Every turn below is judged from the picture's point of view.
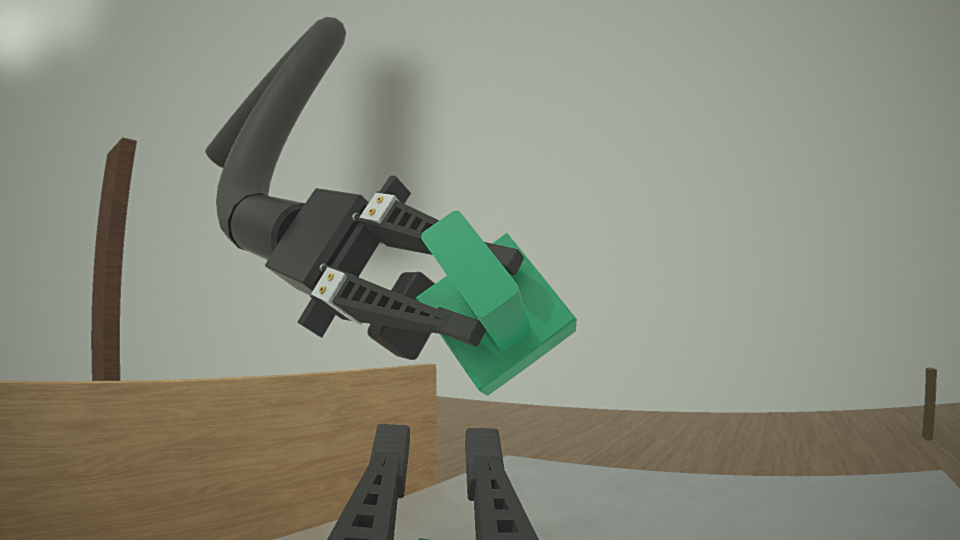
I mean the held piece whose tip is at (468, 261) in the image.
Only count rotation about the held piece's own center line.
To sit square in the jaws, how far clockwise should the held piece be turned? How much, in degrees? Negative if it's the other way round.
-28

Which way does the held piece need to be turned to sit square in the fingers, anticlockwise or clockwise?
anticlockwise
